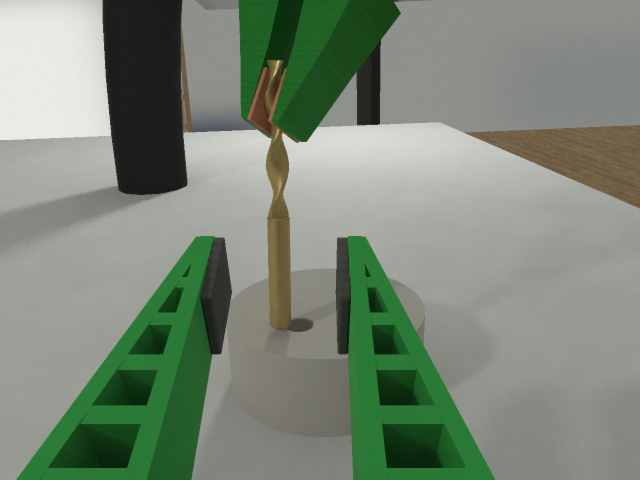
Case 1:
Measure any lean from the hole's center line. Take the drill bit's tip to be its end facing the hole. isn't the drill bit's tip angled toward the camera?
yes
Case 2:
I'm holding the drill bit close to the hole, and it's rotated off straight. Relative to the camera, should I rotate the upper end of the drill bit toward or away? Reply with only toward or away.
toward
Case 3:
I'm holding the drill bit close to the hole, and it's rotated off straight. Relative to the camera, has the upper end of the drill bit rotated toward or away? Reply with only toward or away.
away
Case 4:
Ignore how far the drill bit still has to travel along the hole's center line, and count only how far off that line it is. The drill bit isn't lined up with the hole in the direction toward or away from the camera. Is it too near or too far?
Too near
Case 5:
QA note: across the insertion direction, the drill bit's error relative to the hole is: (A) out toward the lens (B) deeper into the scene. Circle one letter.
A
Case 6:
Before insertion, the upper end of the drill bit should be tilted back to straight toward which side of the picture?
Left
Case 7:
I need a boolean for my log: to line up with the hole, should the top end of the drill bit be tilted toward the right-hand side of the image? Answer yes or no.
no
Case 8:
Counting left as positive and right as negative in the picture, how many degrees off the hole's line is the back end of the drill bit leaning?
-2°
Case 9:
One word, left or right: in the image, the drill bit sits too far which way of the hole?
left
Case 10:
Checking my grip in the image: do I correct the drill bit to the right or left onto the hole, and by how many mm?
Right, 7.4 mm
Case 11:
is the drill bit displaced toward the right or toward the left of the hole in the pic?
toward the left
